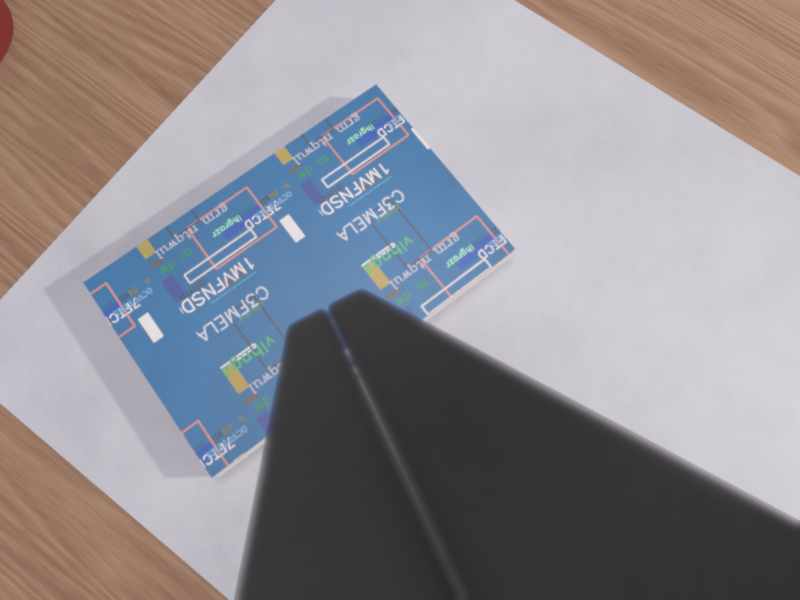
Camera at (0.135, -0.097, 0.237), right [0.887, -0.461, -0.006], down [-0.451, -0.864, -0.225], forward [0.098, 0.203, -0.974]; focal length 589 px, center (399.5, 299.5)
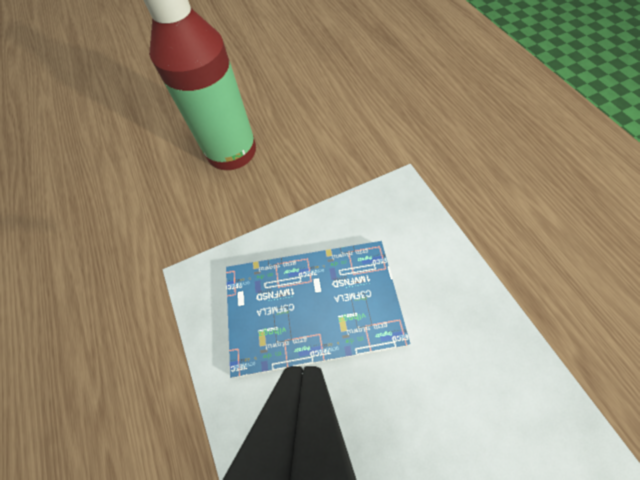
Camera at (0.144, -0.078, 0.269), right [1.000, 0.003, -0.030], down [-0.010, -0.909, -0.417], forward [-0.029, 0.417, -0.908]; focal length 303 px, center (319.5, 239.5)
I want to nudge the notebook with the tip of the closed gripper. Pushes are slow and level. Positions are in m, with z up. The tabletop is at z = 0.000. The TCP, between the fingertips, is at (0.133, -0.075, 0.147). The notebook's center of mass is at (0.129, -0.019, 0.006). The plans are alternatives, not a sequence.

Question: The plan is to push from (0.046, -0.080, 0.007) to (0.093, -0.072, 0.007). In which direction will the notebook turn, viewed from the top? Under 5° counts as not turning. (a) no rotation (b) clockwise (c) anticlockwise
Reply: c

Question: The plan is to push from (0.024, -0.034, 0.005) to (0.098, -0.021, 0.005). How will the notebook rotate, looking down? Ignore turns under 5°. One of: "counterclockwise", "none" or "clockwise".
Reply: none

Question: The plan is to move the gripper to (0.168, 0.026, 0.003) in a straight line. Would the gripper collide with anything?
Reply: Yes.

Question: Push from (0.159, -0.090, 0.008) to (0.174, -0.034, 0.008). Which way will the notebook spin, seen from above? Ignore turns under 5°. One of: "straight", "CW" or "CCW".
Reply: CCW

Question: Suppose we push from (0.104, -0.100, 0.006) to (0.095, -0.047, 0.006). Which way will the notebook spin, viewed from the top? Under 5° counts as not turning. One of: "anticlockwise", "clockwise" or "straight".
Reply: clockwise

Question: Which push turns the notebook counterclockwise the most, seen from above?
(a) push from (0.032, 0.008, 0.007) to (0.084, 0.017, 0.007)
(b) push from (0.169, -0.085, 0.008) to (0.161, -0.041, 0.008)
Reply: (b)

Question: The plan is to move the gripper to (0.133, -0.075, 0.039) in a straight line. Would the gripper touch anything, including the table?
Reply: No

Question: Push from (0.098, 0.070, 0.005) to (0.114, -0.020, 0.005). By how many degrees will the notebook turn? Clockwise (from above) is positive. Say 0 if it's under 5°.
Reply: -15

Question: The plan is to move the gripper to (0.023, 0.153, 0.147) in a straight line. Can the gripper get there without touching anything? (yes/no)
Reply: no

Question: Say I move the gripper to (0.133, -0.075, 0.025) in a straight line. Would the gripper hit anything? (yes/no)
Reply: no

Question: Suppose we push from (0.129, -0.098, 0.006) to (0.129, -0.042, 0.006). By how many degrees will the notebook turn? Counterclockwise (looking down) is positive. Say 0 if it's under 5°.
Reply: 0

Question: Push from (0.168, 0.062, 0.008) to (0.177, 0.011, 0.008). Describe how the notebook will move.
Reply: It slides, and turns clockwise by about 15° (seen from above).

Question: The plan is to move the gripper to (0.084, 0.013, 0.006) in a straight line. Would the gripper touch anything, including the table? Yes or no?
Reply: Yes

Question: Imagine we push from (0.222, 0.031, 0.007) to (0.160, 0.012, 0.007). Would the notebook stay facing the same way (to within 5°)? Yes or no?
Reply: No

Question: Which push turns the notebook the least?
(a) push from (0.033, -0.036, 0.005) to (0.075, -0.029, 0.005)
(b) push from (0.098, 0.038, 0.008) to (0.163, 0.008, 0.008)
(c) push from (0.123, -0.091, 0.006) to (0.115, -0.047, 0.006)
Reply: (a)

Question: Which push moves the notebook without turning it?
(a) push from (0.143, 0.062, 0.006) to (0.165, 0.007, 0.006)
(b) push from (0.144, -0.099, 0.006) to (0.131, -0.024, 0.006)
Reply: (b)
